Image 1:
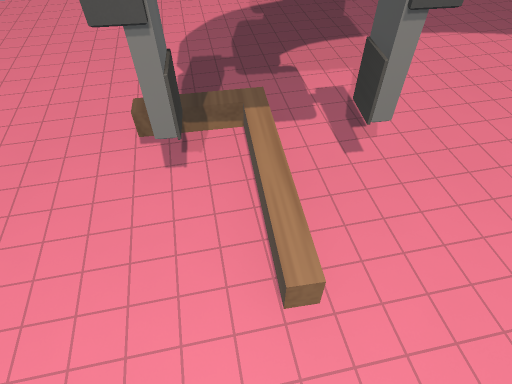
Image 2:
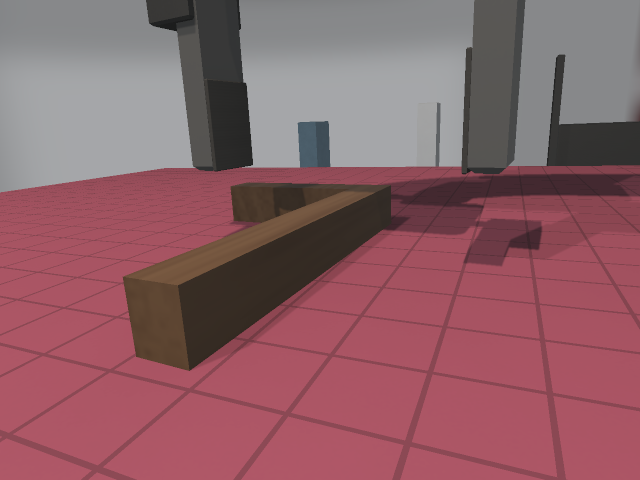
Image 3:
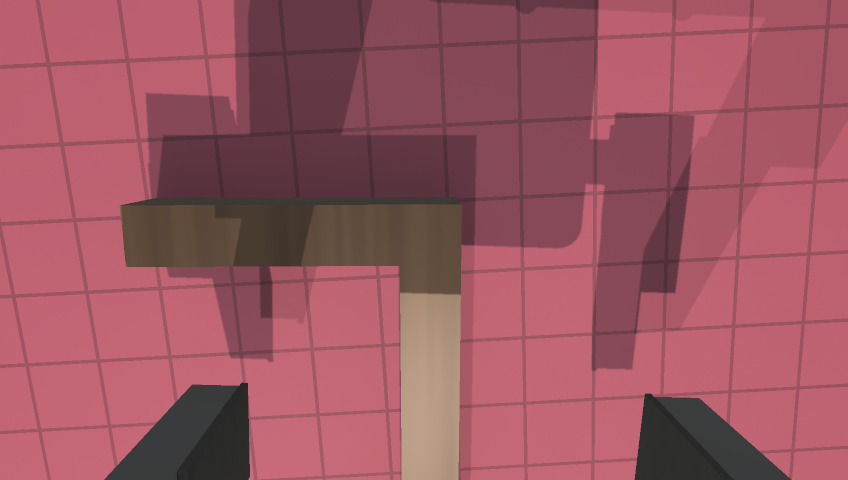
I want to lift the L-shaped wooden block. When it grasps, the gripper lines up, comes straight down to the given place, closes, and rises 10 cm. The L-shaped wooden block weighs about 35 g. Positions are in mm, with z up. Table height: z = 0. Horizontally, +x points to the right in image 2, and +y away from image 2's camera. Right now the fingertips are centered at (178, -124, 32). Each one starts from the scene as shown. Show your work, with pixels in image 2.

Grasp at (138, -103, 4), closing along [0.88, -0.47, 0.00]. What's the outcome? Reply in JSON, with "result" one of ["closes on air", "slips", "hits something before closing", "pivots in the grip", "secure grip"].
Open fingertips: (166, 226) and (340, 243)
Their height above the table: 4 mm
Way in: a finger hits the L-shaped wooden block at (352, 201).
Answer: {"result": "hits something before closing"}

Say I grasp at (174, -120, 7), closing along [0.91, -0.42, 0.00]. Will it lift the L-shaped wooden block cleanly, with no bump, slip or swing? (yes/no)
Open fingertips: (230, 226) and (450, 242)
Their height above the table: 7 mm
Way in: clear.
The fingers overlap it by 12 mm from their tips.
Width at the pads: 14 mm
Once gripped, the pads press on it head-on.
Weight: about 35 g
Center of mass: (303, 224), 13 mm horizontally from the middle of where it's gripped
The pads can hold that.
Answer: yes

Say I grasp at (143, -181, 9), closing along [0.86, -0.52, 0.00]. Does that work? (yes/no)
Open fingertips: (99, 265) and (377, 324)
Their height above the table: 9 mm
Way in: clear.
The fingers overlap it by 10 mm from their tips.
Width at the pads: 15 mm
Once gripped, the pads press on it head-on.
Weight: about 35 g
Center of mass: (303, 224), 71 mm horizontally from the middle of where it's gripped
The pads can hold that.
Answer: yes
